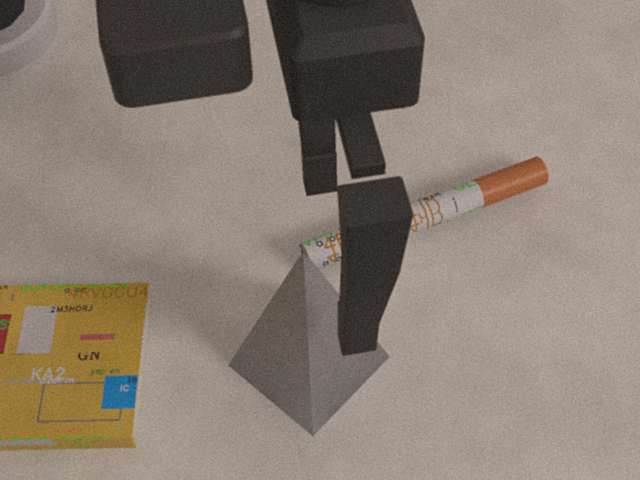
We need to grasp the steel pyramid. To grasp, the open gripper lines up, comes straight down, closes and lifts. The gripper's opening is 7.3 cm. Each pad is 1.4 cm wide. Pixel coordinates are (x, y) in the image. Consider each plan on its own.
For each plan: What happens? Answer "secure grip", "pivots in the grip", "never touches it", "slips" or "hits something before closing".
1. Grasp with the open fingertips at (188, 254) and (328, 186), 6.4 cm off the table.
never touches it
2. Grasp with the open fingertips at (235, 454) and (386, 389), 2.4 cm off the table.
never touches it
